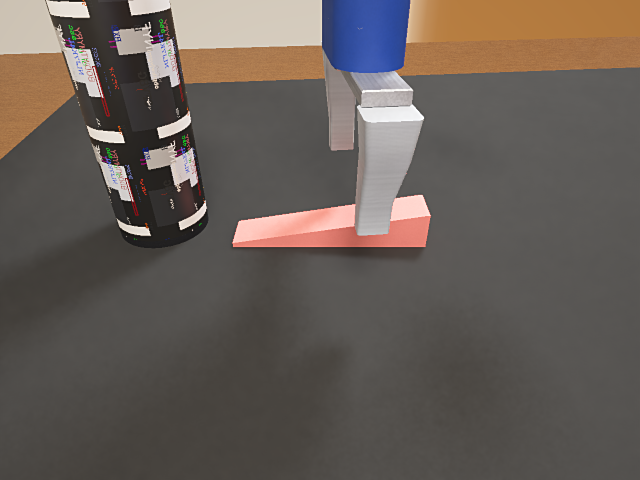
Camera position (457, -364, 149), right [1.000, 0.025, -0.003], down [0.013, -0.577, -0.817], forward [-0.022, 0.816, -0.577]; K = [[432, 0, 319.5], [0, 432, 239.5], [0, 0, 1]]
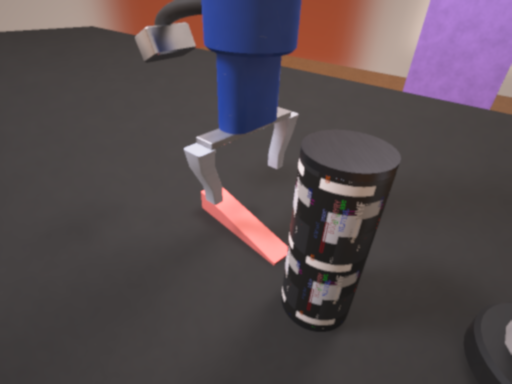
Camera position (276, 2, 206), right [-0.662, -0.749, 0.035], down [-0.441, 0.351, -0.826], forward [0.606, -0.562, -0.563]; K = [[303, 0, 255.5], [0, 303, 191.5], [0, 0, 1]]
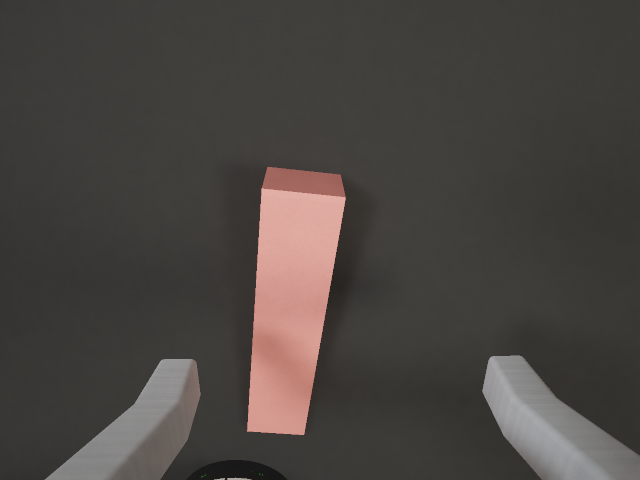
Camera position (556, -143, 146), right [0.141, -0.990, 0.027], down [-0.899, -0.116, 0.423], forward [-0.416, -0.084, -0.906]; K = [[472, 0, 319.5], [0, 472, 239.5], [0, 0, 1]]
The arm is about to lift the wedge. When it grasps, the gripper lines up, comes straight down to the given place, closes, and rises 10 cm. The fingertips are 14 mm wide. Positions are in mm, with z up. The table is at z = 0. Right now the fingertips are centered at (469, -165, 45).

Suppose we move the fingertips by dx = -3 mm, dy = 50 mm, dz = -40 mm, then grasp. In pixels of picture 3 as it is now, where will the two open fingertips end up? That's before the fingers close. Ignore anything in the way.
(74, 292) and (305, 290)

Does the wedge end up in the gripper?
No.

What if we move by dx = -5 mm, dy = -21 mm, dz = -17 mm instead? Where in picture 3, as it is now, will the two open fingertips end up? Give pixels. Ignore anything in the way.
(277, 361) and (526, 359)

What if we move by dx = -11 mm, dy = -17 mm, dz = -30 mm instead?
(266, 349) and (494, 347)
